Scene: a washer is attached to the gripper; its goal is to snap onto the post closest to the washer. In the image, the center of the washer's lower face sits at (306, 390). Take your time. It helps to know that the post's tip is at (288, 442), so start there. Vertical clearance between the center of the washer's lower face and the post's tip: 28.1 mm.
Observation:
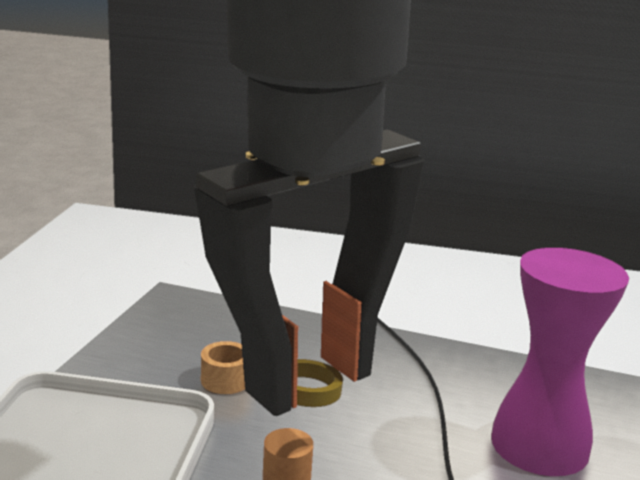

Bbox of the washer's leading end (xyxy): [271, 373, 341, 407]
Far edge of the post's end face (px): (289, 428)
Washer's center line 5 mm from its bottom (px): (307, 379)
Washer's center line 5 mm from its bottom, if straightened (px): (306, 379)
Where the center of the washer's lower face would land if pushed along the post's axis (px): (302, 446)

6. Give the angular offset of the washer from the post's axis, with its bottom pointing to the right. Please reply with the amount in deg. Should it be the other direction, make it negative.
-3

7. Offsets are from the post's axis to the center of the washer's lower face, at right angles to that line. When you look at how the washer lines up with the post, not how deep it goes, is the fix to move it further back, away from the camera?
Yes

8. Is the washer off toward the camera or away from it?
toward

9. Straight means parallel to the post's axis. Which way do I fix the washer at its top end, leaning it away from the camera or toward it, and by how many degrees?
Toward the camera, 5°

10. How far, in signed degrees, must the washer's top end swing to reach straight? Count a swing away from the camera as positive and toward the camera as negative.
-5°
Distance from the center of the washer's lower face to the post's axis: 6.2 mm
